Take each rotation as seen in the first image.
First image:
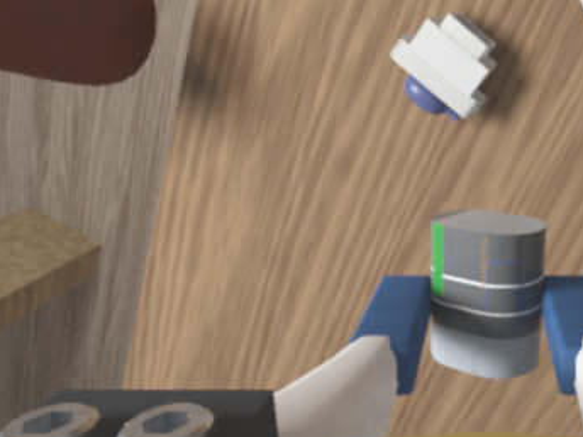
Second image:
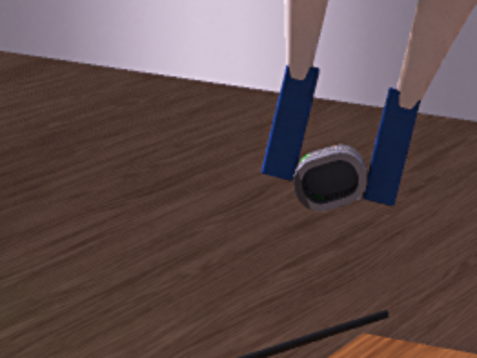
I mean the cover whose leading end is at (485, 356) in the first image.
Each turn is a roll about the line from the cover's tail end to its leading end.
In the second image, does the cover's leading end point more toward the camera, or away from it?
toward
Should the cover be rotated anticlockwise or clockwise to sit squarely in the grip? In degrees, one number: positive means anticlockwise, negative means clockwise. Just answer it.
31.4
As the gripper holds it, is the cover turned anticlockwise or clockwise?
clockwise
